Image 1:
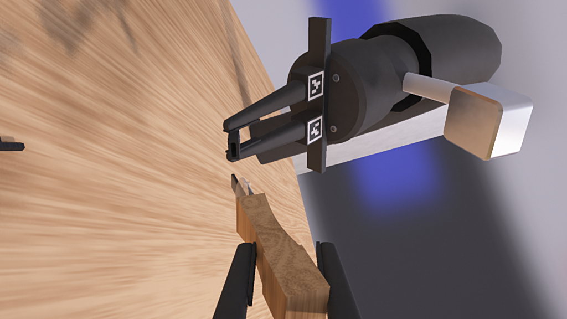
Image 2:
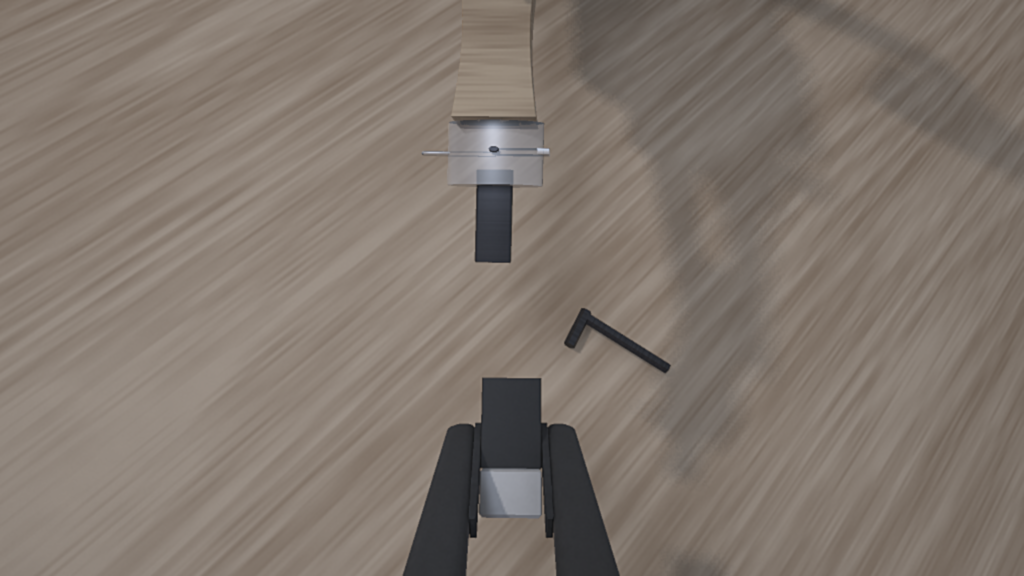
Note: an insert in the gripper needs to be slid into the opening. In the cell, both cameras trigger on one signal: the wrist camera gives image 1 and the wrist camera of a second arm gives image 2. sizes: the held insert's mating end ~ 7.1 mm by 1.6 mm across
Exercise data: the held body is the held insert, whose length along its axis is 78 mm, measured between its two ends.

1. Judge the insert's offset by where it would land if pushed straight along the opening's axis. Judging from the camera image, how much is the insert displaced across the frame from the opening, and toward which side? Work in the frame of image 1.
0.7 mm toward the right

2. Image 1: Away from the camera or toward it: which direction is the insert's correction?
Toward the camera.

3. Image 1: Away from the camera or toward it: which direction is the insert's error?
Away from the camera.

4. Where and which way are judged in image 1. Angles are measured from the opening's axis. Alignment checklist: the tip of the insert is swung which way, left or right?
left

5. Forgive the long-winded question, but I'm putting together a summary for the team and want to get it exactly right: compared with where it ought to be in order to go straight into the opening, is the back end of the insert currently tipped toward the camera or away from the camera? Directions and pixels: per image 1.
Toward
